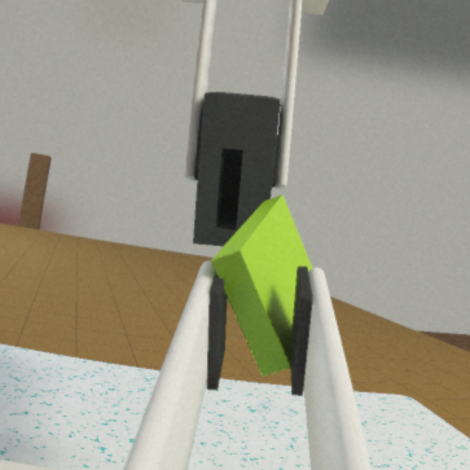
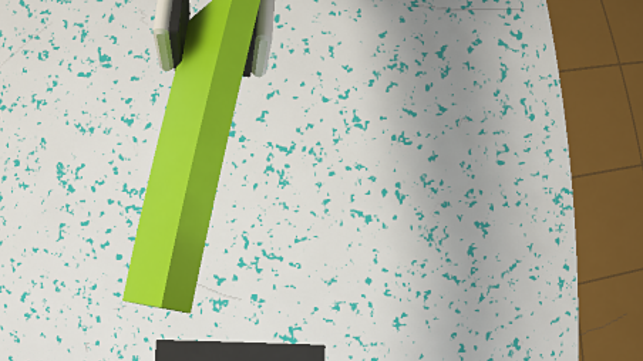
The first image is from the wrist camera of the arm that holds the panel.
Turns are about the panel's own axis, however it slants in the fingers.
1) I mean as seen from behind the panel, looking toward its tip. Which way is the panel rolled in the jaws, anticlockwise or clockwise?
anticlockwise
